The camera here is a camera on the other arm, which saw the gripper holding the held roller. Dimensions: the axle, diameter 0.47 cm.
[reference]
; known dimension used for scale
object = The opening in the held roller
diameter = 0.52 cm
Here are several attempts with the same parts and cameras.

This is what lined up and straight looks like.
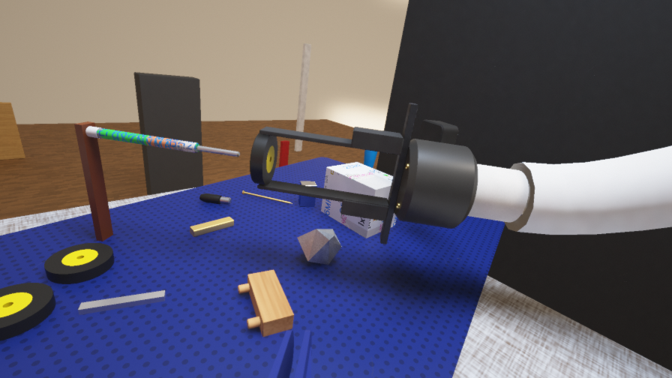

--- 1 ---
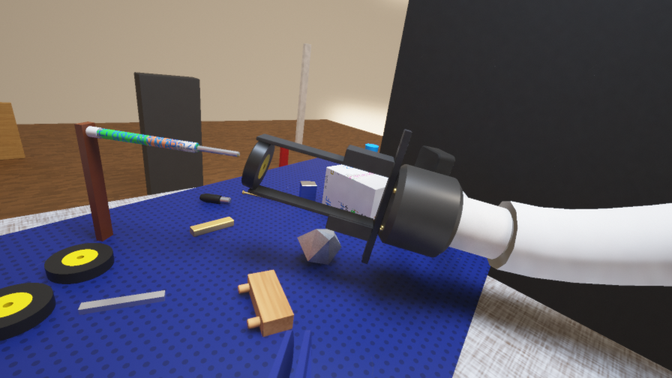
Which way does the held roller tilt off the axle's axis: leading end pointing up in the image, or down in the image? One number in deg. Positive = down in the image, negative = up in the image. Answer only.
-14
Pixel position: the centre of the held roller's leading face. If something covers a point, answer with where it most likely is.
(253, 161)
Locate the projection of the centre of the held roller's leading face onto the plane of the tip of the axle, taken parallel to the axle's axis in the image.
(240, 159)

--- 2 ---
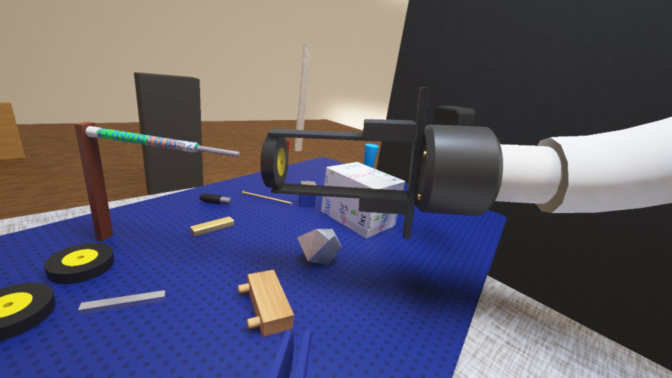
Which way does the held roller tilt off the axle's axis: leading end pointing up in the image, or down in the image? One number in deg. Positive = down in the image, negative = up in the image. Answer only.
6
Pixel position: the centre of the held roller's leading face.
(269, 161)
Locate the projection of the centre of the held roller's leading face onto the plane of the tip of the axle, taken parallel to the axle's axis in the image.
(236, 156)

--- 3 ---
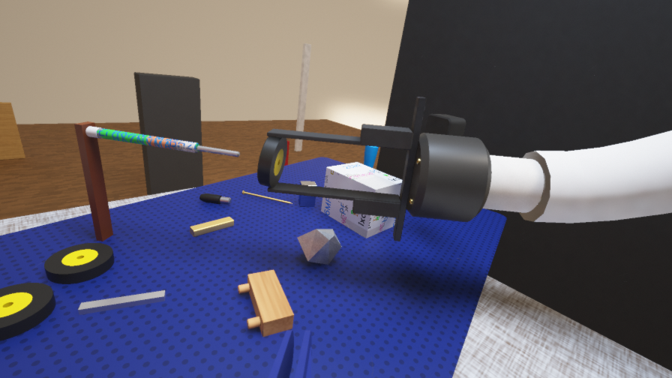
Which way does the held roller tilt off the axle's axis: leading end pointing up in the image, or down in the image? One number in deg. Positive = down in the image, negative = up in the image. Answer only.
-5
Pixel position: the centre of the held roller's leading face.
(267, 159)
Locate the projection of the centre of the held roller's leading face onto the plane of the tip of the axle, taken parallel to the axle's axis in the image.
(238, 155)

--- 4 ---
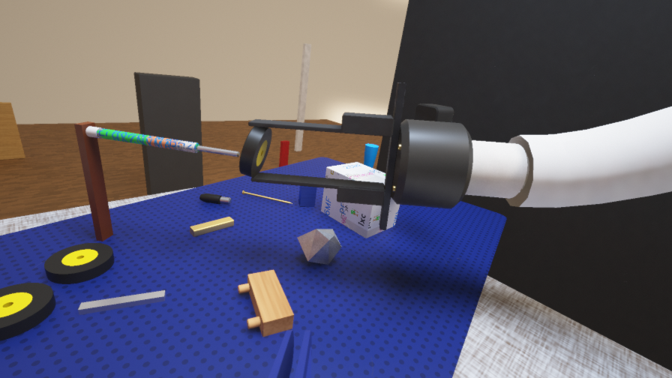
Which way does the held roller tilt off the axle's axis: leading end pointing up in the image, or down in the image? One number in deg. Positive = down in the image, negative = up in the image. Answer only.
-11
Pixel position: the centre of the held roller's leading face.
(250, 149)
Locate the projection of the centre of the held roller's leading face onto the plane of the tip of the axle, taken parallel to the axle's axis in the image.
(239, 147)

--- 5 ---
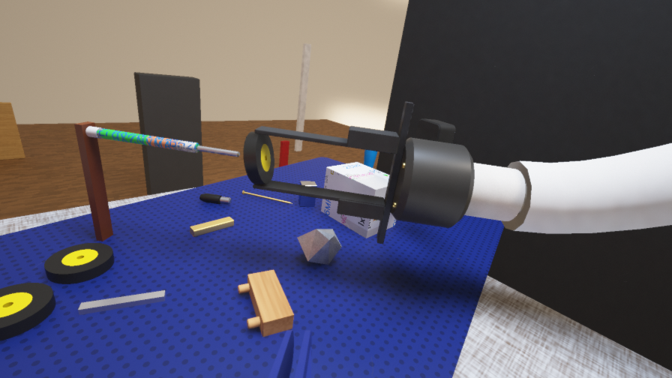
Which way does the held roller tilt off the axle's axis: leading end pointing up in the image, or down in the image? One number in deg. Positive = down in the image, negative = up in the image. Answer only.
11
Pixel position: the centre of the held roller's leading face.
(254, 158)
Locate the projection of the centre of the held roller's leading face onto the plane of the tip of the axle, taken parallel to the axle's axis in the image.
(238, 155)

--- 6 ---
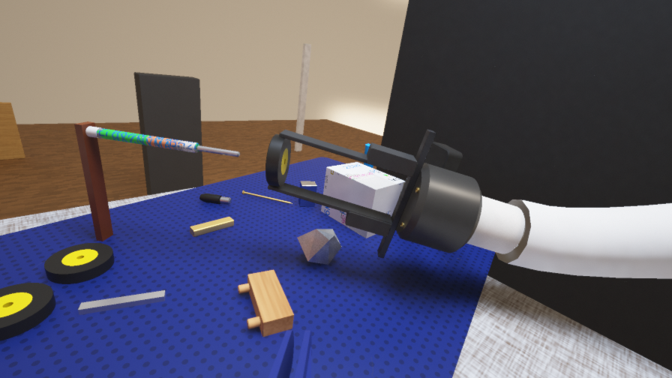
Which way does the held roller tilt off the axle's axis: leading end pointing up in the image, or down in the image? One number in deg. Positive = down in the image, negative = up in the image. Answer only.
0
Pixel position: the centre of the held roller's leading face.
(272, 159)
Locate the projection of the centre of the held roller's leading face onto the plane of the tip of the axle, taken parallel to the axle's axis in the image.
(240, 154)

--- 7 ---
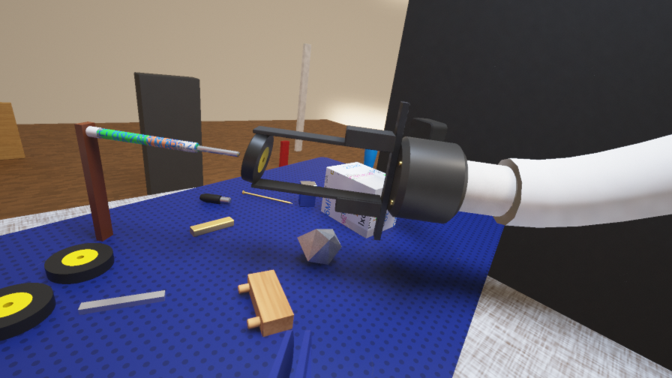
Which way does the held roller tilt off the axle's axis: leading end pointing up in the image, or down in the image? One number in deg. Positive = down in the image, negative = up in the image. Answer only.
-12
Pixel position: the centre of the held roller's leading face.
(252, 155)
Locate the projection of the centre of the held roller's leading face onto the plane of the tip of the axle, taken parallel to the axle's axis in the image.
(239, 153)
